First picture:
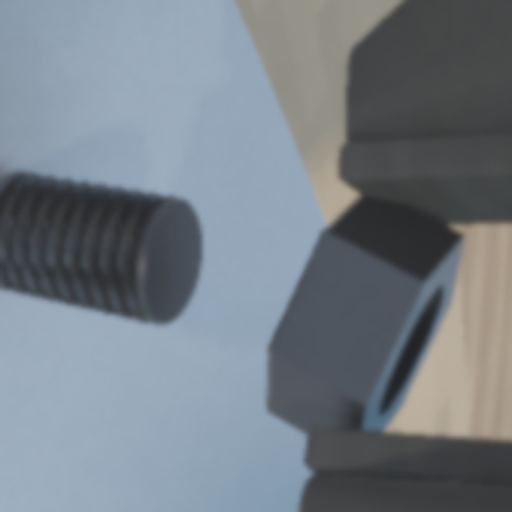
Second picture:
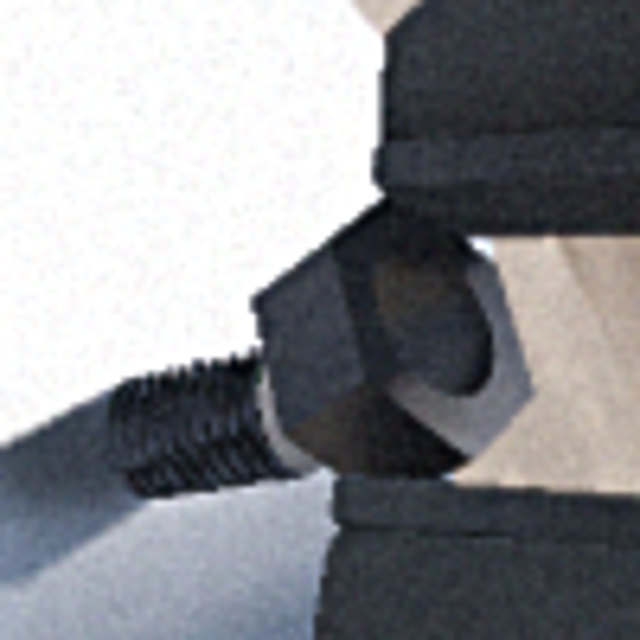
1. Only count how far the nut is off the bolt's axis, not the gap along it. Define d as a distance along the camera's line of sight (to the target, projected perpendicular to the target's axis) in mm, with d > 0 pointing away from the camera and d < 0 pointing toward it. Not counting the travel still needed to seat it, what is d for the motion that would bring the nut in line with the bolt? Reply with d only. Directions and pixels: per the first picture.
-5.2
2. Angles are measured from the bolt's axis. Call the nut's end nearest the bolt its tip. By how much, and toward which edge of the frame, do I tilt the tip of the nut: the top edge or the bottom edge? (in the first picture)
15° toward the bottom edge
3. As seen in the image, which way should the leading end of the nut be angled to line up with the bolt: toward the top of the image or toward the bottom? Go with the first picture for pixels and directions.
bottom
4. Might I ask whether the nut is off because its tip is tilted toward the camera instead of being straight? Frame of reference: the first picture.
Yes
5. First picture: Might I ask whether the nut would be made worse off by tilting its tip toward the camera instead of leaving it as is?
Yes
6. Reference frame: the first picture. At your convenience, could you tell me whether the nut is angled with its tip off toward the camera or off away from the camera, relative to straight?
Toward
